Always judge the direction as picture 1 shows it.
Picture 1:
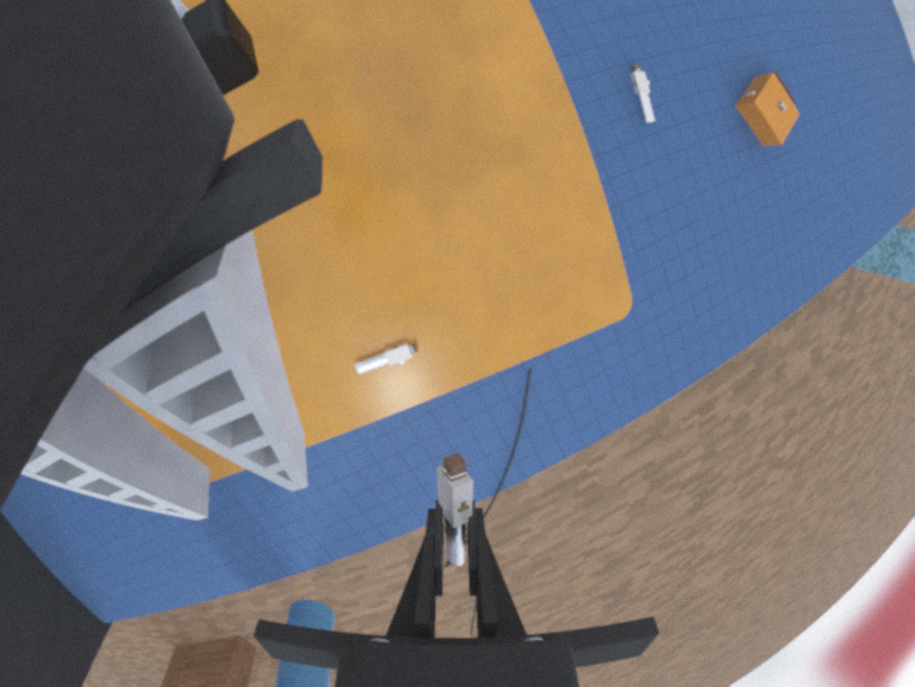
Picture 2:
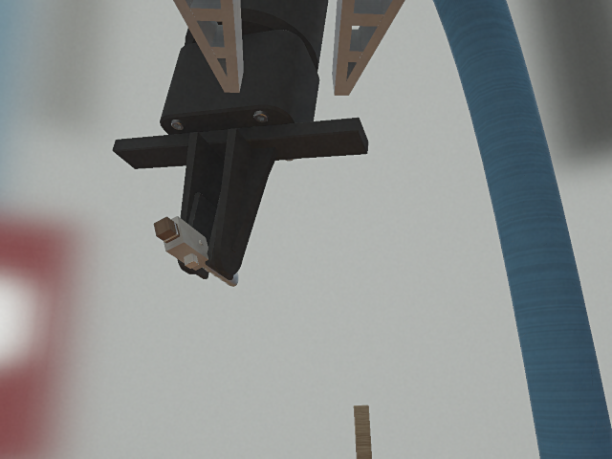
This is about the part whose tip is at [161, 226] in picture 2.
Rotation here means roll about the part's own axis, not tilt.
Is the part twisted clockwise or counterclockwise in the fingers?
Counterclockwise
